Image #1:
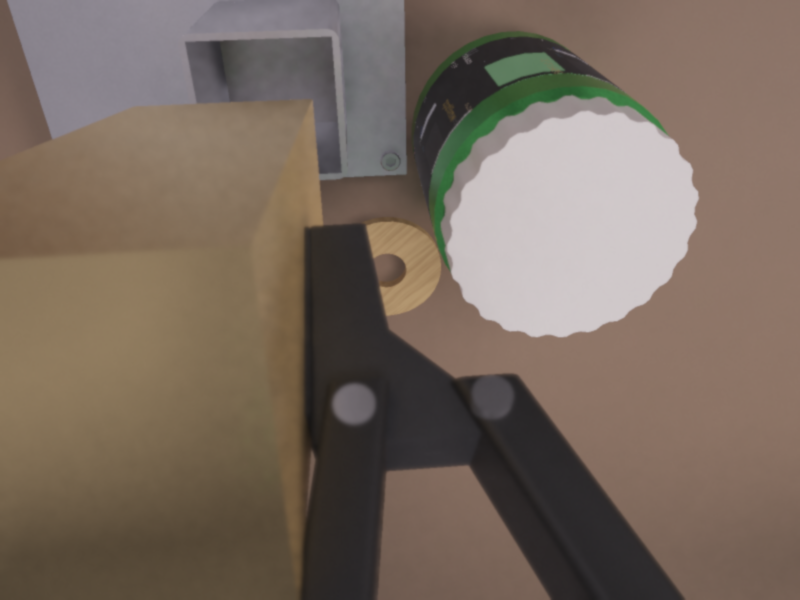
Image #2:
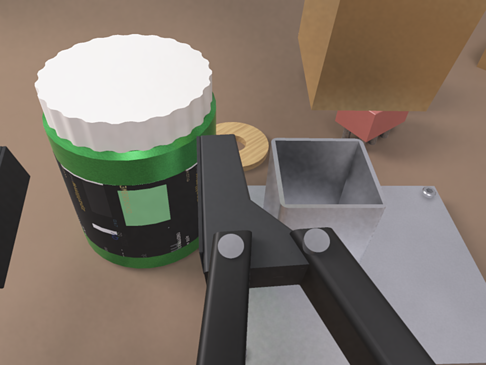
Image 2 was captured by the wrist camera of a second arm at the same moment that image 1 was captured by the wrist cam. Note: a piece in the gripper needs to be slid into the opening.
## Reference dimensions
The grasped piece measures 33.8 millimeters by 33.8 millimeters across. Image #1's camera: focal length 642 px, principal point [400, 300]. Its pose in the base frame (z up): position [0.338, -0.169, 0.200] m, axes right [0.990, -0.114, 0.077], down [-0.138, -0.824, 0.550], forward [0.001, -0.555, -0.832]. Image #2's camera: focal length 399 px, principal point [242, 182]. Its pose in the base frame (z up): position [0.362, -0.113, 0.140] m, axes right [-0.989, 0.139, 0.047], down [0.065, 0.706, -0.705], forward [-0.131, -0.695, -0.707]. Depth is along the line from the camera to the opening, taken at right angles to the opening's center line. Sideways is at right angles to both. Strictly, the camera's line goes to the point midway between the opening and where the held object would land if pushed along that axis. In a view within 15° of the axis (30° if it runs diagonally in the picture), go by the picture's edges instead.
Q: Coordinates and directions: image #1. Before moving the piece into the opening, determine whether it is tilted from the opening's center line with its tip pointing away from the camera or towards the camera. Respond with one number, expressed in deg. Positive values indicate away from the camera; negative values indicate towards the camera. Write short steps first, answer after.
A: If it were straight, the piece would be seen about 25° from end-on
It's seen about 17° from end-on
Its back end leans 25 - 17 = 8° towards the camera, so its tip points away from the camera
=> 8

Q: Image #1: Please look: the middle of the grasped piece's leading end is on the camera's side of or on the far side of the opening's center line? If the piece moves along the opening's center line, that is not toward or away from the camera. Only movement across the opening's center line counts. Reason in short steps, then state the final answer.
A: Image #1: tip at [235, 189], opening at [268, 111]
Image #2: tip at [357, 71], opening at [325, 170]
Let g be the gap along the axis, d the offset away from image #1's camera, and s the offset to the right in image #1
s ≈ -1.6 mm
In image #1 it looks 16.7 mm out along the axis: 0.31 g + 0.95 d + 0.01 s = 16.7
In image #2 it looks 32.1 mm out along the axis: 0.75 g + 0.66 d + 0.05 s = 32.1
Solving: g = 38.5 mm, d = 5.0 mm
=> far side

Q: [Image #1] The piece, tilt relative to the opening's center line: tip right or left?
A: right
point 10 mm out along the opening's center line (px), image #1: [264, 124]
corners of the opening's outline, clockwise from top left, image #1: [184, 41], [331, 36], [341, 173], [211, 179]
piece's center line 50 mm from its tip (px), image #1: [176, 281]
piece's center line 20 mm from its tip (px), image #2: [378, 13]
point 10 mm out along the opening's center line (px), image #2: [330, 149]
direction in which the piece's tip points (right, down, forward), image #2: [-0.05, 0.57, 0.82]
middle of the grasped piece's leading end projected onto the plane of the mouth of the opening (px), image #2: [332, 163]
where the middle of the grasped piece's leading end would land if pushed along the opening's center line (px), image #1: [256, 127]

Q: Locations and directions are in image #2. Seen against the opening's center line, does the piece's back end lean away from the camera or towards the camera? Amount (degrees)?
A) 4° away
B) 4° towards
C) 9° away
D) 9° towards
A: D

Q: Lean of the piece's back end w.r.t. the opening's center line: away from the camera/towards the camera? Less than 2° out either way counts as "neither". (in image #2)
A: towards

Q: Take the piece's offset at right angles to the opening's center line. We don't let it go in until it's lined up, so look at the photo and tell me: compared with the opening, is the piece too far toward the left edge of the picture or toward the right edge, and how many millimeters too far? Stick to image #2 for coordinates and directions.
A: Toward the right edge, 1.9 mm

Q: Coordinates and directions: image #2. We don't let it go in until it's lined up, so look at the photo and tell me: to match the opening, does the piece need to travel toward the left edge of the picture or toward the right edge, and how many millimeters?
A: Toward the left edge, 1.9 mm
